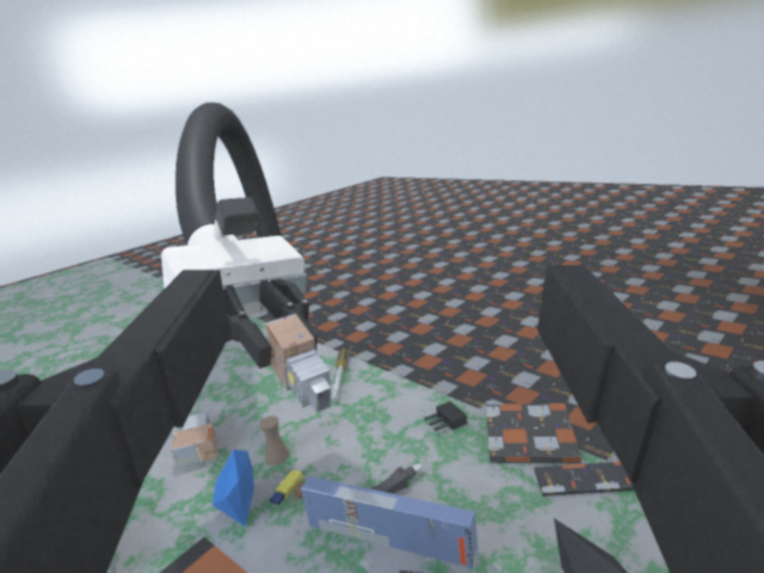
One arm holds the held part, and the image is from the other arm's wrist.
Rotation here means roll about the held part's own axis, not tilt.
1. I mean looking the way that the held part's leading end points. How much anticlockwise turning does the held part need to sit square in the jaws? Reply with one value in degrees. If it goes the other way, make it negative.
+8
